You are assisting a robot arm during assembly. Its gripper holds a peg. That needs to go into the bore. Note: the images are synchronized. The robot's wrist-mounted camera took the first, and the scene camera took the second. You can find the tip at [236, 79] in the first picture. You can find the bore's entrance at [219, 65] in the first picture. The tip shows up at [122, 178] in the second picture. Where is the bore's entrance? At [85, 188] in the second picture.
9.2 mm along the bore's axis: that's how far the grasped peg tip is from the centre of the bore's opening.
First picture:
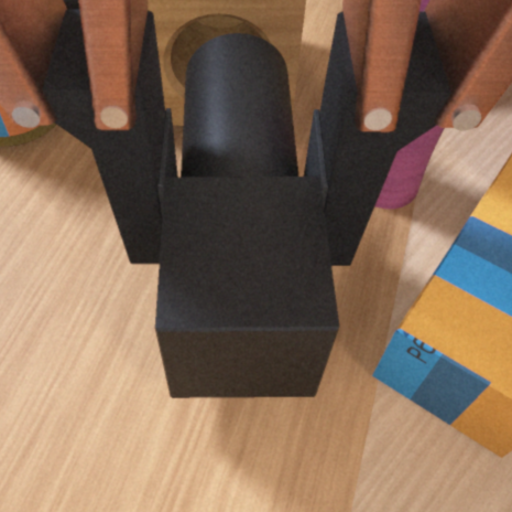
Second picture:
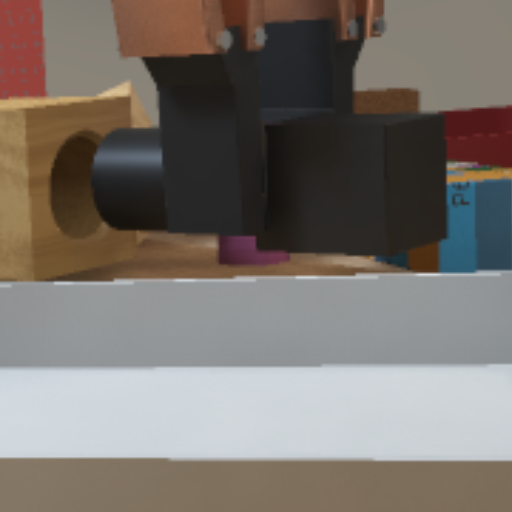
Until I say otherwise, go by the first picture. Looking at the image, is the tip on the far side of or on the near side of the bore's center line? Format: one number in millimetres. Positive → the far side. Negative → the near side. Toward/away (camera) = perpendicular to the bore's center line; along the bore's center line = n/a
-2
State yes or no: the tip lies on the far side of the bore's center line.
No
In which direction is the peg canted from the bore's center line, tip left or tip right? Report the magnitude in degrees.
Left, 1 degree
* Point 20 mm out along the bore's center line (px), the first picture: [218, 111]
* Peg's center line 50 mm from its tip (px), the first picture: [240, 216]
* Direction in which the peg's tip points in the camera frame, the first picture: [-0.01, -0.83, 0.56]
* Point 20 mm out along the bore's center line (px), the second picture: [143, 189]
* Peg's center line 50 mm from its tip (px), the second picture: [279, 181]
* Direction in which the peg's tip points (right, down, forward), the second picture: [-0.71, -0.04, 0.70]
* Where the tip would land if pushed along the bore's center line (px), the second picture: [96, 178]
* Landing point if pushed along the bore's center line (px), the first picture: [236, 59]
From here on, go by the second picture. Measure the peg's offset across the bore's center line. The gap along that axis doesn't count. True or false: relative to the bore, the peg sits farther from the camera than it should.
True
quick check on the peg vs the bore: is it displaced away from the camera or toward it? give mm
away from the camera, 5 mm
